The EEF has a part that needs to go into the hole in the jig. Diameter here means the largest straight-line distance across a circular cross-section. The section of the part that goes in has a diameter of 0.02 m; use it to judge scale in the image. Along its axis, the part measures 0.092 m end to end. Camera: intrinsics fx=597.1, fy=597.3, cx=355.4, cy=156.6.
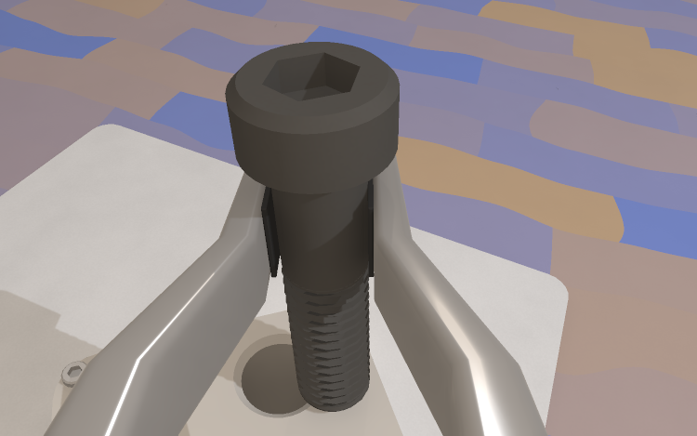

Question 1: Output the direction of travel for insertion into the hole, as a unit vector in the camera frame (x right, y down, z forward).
[-0.07, 0.78, 0.62]
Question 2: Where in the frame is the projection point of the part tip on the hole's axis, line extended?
(280, 369)
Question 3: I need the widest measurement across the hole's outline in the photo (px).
78
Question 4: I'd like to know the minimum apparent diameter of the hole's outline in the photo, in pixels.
70
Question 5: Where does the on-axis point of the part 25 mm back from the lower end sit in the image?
(329, 319)
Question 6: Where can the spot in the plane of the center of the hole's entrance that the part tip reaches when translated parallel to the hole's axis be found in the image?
(333, 383)
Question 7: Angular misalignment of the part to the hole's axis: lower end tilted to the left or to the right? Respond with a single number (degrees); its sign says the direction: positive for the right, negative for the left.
+5
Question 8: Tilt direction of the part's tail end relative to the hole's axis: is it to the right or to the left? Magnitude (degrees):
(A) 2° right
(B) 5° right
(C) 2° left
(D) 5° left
D
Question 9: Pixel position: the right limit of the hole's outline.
(319, 373)
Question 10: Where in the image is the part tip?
(333, 379)
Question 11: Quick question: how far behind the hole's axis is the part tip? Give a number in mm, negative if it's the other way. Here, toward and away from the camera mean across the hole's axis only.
-2.9
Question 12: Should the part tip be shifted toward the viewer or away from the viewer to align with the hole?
away
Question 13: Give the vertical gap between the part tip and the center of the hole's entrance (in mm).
2.0
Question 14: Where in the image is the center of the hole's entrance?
(280, 373)
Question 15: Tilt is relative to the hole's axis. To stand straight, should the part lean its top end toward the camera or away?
toward
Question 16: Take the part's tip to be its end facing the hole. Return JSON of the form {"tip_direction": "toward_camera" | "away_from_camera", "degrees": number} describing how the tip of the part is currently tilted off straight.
{"tip_direction": "toward_camera", "degrees": 2}
